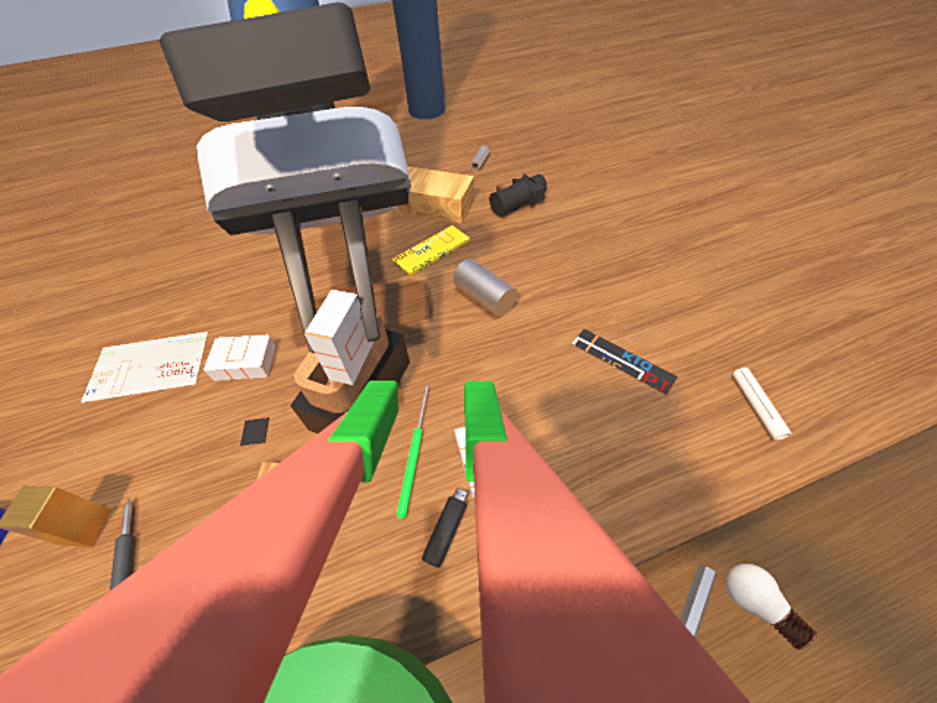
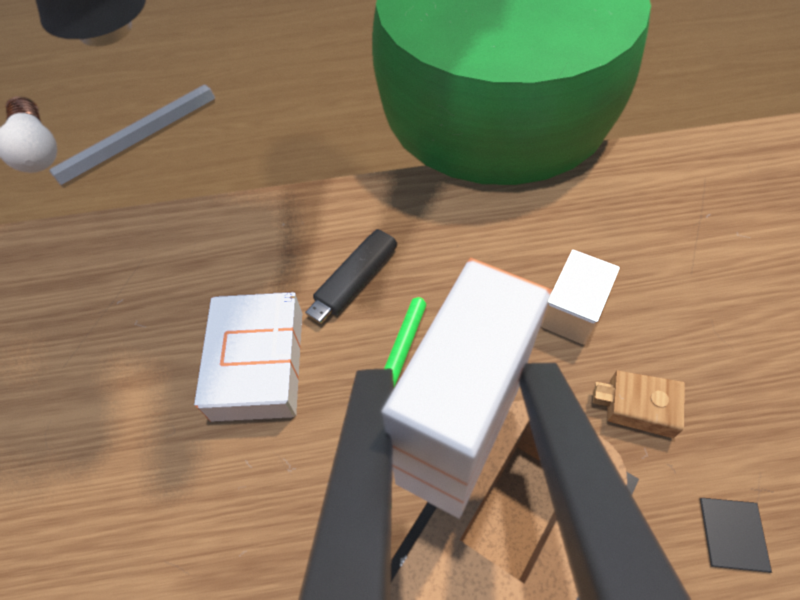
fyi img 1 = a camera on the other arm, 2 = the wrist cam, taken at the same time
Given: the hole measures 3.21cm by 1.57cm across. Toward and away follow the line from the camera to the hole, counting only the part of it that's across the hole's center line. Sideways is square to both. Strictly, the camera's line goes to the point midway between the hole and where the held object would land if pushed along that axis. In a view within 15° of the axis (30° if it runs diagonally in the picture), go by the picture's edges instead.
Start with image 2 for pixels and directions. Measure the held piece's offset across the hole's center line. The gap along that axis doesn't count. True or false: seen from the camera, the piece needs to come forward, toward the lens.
True

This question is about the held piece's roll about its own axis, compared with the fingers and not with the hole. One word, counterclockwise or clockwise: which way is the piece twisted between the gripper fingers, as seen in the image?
clockwise

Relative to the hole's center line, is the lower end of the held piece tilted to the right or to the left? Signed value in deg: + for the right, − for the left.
0

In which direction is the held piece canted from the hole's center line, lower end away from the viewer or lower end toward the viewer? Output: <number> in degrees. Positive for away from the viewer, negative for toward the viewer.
0

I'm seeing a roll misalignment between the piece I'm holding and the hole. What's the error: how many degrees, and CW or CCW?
6° CCW
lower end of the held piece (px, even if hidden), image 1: (352, 361)
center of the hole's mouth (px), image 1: (331, 362)
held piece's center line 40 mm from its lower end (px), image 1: (333, 317)
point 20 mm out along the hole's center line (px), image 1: (321, 342)
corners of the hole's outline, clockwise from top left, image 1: (334, 340), (355, 346), (328, 386), (306, 379)
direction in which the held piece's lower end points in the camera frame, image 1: [0.04, 0.58, 0.82]
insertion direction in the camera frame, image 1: [0.04, 0.58, 0.81]
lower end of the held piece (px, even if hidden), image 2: (459, 436)
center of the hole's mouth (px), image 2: (526, 496)
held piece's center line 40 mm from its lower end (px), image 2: (470, 356)
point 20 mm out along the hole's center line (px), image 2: (541, 472)
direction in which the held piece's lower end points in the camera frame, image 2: [0.04, 0.53, 0.85]
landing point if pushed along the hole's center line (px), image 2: (457, 450)
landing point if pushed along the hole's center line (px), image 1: (356, 371)
